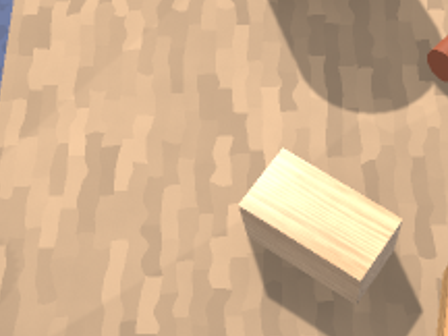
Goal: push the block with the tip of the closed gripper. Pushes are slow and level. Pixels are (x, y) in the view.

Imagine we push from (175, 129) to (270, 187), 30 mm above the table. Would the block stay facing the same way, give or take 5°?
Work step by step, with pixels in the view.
In the view, it goes mostly right.
The center of mass is at (320, 228). Projected to the push's height, it's at (320, 217).
The push's line passes through the center of mass.
Pushing right, through the center of mass, slides it with almost no turn.
Answer: Yes
